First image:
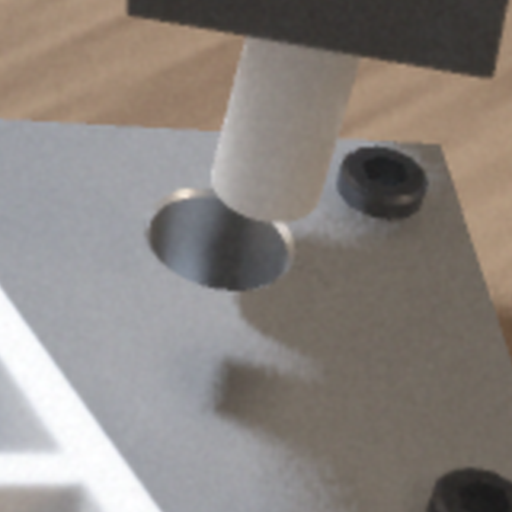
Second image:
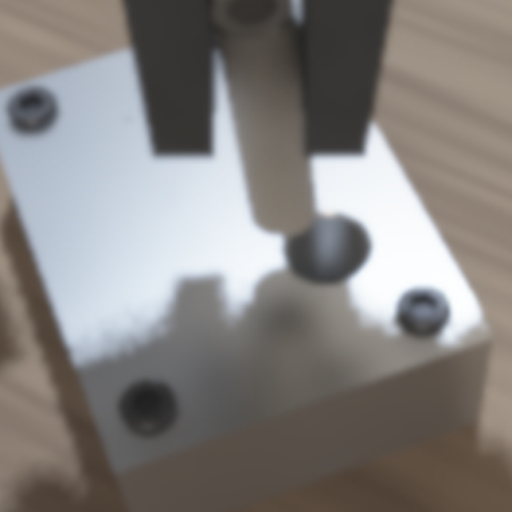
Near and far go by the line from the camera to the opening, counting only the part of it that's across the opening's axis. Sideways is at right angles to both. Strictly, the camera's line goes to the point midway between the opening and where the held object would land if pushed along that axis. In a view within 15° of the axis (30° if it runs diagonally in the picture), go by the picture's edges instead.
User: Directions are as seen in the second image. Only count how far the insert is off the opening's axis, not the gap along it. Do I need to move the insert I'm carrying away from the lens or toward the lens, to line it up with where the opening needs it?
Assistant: I need to move it away from the lens.
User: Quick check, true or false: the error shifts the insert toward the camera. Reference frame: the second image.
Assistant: True
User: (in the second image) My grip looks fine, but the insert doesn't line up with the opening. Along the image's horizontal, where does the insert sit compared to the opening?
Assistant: To the left of it.
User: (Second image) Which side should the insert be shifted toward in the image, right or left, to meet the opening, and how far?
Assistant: Right, 4 mm
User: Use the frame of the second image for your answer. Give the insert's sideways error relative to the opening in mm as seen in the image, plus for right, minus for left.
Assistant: -4 mm
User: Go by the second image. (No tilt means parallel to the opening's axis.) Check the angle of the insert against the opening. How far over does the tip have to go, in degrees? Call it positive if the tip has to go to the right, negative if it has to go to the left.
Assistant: -2°
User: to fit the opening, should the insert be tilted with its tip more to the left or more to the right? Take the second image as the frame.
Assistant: left
